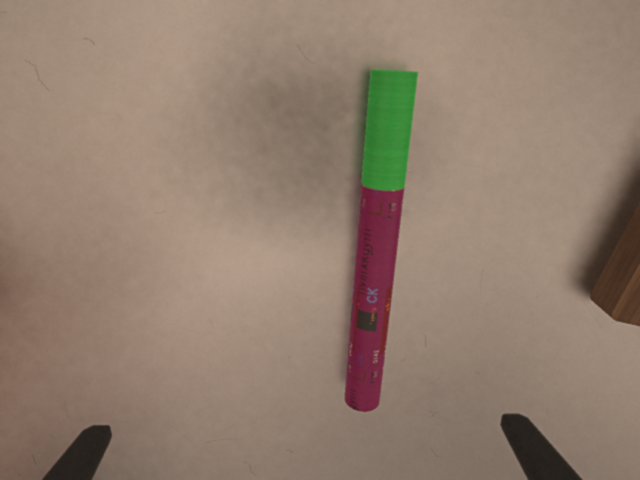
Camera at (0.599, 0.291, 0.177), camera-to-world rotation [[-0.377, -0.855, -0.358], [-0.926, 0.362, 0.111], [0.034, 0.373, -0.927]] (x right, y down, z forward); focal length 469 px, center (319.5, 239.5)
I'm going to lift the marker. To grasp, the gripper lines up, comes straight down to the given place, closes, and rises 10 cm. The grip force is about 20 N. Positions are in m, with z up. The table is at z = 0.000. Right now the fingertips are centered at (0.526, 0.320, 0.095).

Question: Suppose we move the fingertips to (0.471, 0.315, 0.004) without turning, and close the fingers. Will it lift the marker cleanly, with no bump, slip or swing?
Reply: Yes.

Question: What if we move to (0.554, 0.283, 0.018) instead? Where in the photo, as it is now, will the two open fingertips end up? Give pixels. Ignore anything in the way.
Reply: (245, 171) and (498, 168)

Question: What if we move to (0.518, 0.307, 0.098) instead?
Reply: (179, 447) and (573, 435)

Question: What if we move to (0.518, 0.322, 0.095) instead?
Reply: (121, 458) and (500, 447)
